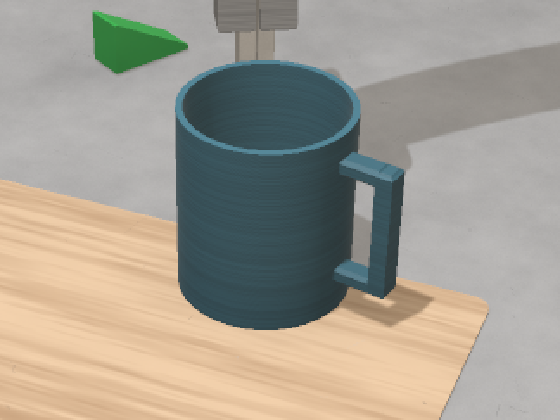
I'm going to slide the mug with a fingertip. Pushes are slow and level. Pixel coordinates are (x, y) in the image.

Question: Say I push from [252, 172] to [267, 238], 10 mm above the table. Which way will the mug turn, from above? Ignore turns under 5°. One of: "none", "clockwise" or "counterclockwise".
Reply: none
